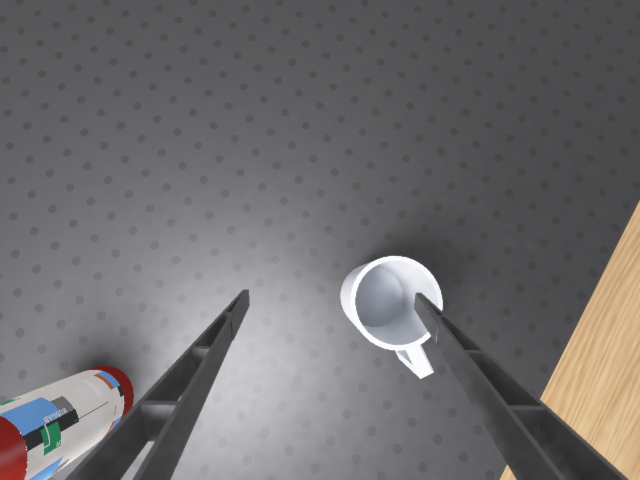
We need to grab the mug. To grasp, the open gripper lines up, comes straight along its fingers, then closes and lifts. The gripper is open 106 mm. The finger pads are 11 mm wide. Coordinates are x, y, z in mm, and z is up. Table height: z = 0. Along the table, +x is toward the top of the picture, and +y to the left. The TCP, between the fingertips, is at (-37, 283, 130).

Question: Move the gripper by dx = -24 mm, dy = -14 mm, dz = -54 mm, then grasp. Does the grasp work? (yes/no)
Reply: no

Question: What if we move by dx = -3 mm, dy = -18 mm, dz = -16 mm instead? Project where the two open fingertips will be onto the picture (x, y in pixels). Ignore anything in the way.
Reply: (280, 301) and (432, 303)

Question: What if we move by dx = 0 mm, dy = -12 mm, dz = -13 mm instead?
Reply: (270, 296) and (424, 299)

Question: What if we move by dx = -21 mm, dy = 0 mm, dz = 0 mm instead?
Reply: (248, 332) and (416, 334)

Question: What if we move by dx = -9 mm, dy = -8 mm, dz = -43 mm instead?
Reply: (272, 306) and (407, 309)

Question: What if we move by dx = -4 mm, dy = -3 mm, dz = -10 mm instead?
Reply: (257, 302) and (414, 305)

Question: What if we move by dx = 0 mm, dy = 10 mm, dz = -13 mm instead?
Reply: (239, 296) and (393, 299)

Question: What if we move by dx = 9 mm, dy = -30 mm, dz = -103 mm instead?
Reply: (304, 282) and (409, 284)

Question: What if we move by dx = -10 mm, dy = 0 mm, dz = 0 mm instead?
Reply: (248, 313) and (415, 316)
